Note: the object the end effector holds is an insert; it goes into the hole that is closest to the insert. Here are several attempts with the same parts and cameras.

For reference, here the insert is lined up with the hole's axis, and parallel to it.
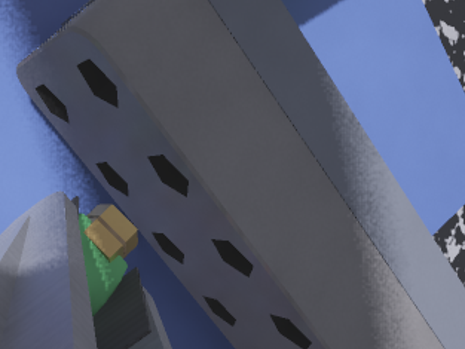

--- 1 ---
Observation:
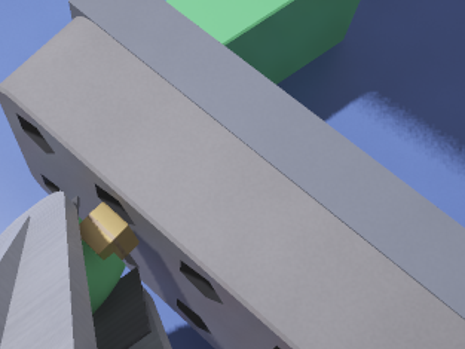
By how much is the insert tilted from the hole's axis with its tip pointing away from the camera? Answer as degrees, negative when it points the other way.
-3.8
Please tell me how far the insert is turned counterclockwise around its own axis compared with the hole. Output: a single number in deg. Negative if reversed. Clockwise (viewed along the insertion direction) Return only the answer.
-15.9
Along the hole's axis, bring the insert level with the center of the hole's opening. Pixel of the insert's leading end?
(126, 214)
